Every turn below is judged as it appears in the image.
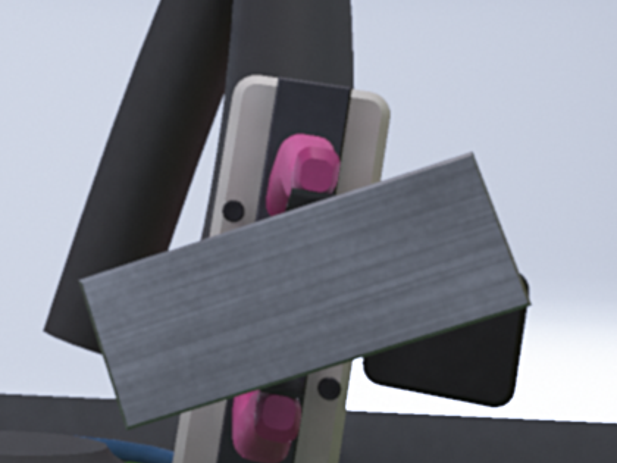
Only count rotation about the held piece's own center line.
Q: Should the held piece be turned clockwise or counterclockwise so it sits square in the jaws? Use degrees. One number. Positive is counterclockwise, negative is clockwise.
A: -28
